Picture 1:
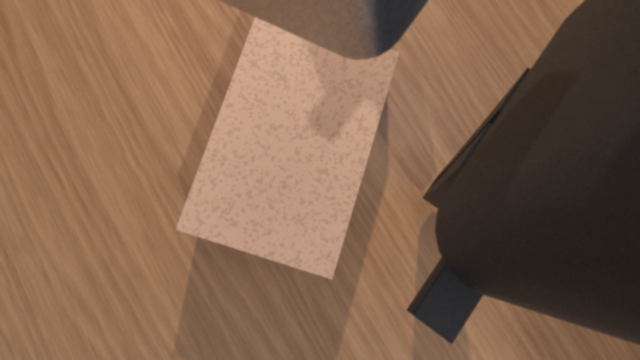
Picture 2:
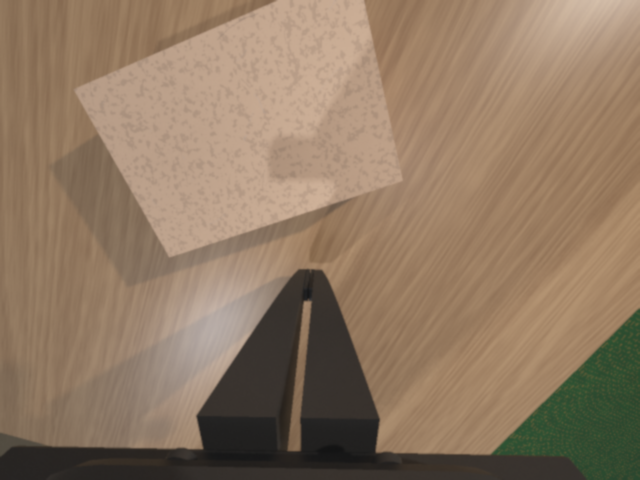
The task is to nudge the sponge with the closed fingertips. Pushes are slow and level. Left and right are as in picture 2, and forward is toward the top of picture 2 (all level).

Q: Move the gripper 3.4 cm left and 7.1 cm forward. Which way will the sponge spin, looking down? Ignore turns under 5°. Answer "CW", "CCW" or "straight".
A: CW

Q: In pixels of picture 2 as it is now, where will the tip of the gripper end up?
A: [234, 135]

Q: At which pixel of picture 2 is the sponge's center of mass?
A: [256, 141]

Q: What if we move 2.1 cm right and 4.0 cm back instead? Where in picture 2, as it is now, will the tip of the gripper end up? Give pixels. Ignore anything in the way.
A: [345, 333]

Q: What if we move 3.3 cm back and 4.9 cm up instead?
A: [305, 404]

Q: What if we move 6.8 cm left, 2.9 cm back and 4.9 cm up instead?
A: [134, 395]

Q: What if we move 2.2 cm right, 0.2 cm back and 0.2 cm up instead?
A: [349, 279]
